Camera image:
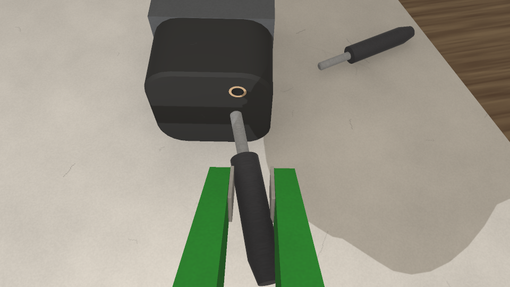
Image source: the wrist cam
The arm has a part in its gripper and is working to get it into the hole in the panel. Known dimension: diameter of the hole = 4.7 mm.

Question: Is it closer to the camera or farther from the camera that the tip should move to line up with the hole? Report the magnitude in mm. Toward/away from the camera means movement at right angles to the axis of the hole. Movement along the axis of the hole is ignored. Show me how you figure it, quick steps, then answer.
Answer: Tip at (235, 113), hole at (237, 91)
Gap along the axis ≈ 12.7 mm
Pushed straight in, it lands at (236, 83)
Its miss has a component of 7.8 px closer to the camera
Scale that way ≈ 1.72 px/mm
Offset = 7.8 / 1.72 = 4.5 mm
So: 4.5 mm farther
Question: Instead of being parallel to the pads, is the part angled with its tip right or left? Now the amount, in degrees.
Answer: 11° left
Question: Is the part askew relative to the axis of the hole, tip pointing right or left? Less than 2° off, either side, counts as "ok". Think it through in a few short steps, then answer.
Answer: Tip at (235, 113)
50 mm back along its center line: (263, 258)
If it were straight, that would be at (228, 261)
The difference has a component of 35.4 px right
At about 3.58 px/mm, that's 35.4 / 3.58 = 9.9 mm
Its back end leans asin(9.9 / 50) = 11° that way, so its tip points left
So: left
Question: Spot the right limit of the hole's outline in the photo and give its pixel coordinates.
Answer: (243, 92)
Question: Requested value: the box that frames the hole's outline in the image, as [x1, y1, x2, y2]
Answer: [231, 87, 243, 95]
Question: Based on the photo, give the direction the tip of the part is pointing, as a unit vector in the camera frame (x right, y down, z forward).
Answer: [-0.19, -0.85, 0.48]
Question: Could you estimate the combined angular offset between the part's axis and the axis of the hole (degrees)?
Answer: 11
